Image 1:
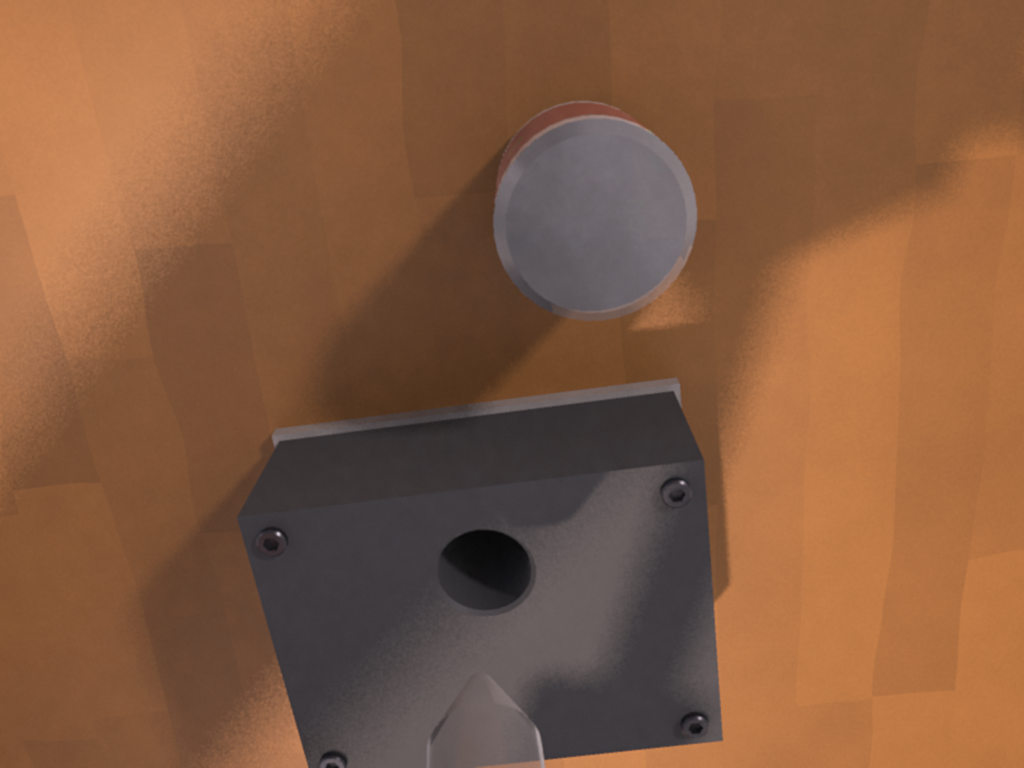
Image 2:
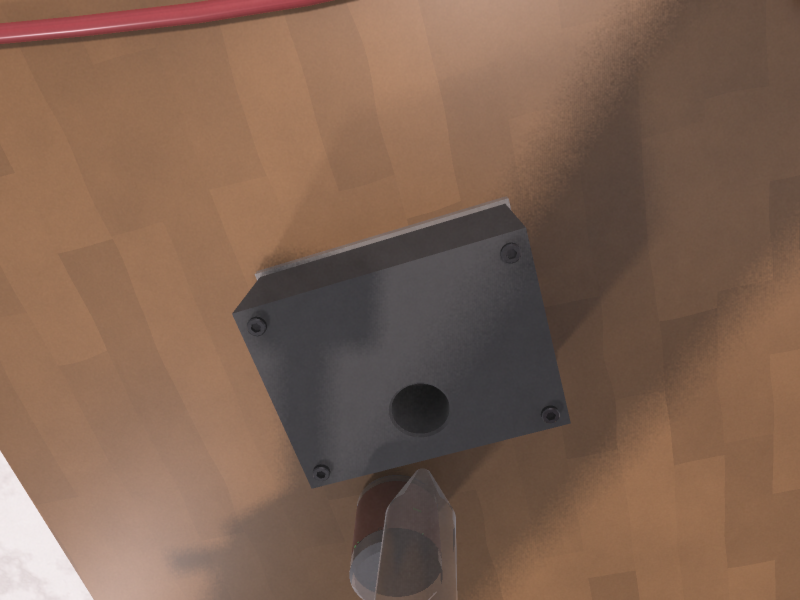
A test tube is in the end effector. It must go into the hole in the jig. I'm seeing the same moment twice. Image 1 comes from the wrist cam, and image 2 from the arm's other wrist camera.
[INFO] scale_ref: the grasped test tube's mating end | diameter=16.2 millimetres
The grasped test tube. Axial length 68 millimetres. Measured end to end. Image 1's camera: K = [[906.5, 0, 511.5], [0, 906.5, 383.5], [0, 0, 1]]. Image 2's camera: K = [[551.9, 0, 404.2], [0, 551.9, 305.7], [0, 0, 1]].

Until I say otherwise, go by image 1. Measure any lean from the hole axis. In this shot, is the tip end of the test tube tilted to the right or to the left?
It's tilted to the left.

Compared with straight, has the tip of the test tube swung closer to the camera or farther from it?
farther
